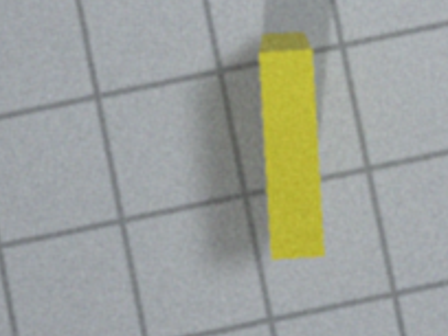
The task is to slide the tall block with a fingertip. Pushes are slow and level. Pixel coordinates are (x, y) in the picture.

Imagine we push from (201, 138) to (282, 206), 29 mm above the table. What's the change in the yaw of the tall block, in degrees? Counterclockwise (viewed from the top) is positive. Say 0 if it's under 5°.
18
